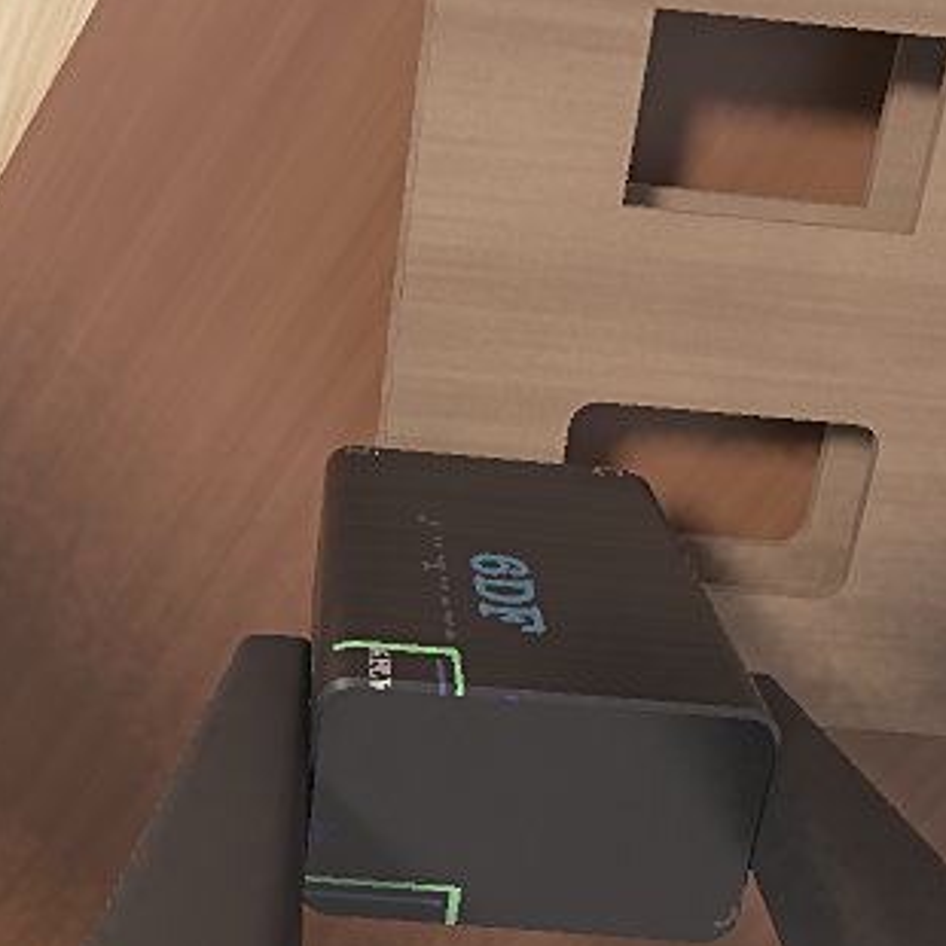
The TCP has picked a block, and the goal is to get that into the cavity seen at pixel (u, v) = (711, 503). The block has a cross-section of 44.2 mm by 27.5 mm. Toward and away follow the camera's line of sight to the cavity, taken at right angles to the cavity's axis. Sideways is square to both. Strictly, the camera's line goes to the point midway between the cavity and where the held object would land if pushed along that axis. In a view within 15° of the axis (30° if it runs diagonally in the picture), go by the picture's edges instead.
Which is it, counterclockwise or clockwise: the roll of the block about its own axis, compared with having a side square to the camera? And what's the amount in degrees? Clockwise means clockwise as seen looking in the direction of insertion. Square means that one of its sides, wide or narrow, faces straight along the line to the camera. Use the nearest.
18° clockwise
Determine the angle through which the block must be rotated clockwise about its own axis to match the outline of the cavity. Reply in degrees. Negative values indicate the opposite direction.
0
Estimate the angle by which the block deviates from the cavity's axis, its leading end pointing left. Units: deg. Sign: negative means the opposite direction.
0
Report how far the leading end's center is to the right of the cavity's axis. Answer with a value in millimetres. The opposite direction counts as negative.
-33
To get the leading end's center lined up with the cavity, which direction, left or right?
Right
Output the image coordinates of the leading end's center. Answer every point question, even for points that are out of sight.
(478, 546)
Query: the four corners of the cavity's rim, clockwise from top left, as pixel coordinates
(572, 399), (884, 426), (842, 601), (543, 577)
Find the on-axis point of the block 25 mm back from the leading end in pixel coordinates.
(499, 649)
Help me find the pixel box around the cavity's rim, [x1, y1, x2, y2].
[543, 399, 884, 601]
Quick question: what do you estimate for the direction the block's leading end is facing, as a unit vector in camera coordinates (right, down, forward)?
[-0.01, -0.29, 0.96]
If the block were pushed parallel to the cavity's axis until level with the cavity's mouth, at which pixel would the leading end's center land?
(470, 512)
